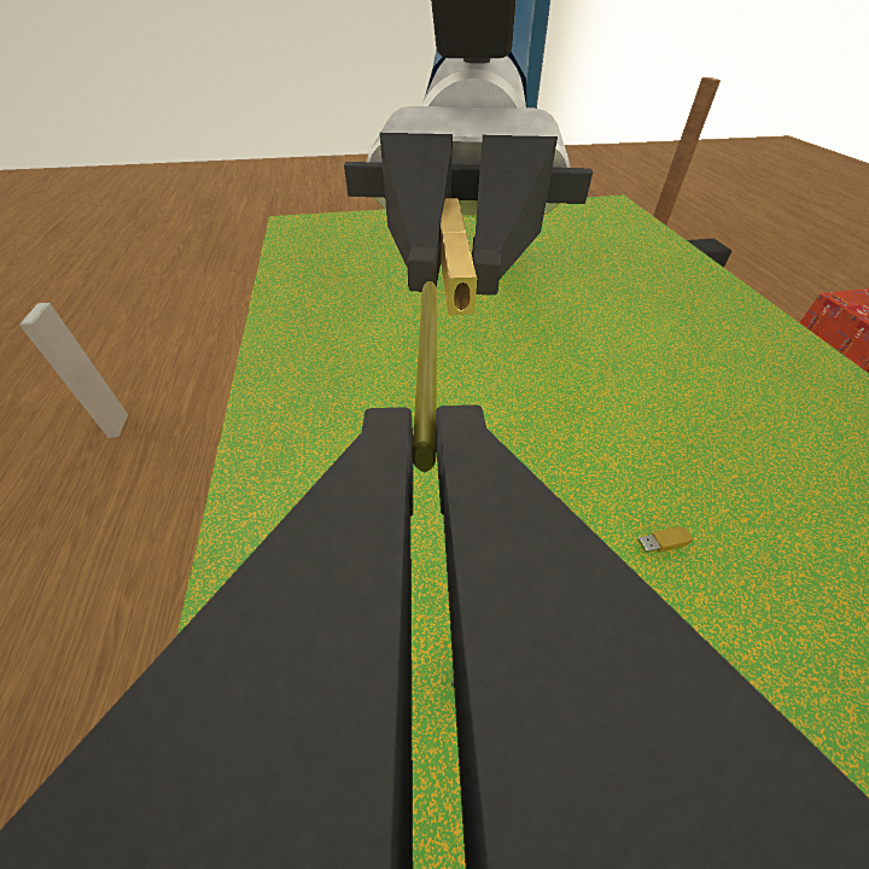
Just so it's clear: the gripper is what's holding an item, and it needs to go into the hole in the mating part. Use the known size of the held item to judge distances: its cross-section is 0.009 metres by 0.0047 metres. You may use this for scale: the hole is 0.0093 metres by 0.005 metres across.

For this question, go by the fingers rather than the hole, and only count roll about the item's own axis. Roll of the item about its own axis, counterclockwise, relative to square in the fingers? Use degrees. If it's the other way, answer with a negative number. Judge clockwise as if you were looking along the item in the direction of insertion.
0
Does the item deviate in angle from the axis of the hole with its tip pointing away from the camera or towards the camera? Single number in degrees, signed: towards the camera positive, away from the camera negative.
-4
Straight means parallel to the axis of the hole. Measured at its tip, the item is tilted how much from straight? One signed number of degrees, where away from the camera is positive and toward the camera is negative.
+4°
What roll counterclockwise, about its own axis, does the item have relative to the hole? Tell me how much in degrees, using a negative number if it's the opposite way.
0
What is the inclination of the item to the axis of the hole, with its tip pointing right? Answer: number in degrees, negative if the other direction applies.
+3
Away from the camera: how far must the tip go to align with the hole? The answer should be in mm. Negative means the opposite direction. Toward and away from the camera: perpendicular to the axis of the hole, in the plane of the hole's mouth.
+4
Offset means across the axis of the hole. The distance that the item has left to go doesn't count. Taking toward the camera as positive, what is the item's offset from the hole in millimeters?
4 mm
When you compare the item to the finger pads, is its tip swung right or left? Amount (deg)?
Right, 3°
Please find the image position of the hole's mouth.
(462,297)
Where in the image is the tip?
(429,294)
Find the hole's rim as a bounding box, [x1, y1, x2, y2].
[453, 283, 470, 310]
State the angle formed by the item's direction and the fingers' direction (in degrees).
9°
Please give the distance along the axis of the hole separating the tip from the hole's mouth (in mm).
2 mm
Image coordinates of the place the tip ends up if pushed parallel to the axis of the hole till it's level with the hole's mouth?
(429,290)
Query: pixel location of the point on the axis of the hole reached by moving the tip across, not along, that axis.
(462,301)
